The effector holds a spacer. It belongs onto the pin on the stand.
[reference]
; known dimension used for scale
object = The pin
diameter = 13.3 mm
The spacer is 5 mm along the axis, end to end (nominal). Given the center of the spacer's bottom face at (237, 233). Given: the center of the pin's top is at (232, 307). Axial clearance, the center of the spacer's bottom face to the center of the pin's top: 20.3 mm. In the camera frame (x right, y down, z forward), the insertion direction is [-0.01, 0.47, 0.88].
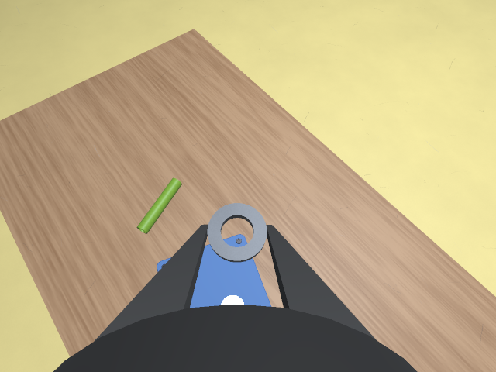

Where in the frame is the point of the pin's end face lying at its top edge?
(232, 295)

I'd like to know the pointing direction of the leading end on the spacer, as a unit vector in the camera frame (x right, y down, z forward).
[-0.02, 0.42, 0.91]

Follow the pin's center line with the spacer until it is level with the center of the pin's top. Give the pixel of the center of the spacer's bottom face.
(237, 244)

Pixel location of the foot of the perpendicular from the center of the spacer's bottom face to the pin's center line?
(231, 302)

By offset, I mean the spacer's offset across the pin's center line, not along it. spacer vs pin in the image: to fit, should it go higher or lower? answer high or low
low

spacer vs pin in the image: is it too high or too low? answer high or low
high

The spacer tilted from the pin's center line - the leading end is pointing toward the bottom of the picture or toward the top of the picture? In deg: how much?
Up, 4 deg

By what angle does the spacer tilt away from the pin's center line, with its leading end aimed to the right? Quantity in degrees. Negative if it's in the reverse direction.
-1
